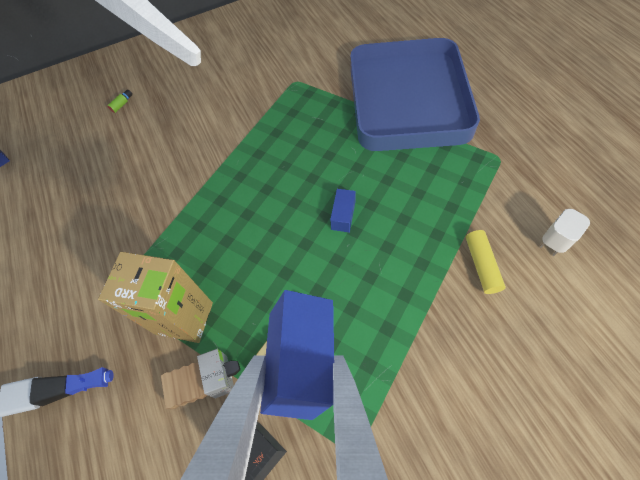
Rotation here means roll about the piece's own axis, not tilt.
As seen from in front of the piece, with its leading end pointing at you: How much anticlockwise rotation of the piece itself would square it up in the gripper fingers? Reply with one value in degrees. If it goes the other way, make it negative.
-22
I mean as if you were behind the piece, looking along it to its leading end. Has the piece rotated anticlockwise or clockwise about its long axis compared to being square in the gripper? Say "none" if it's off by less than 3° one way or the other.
Clockwise
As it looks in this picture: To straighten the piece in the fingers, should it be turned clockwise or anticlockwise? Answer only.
Anticlockwise
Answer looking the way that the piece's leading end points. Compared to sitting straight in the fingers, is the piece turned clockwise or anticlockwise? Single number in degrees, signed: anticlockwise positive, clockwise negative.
-22
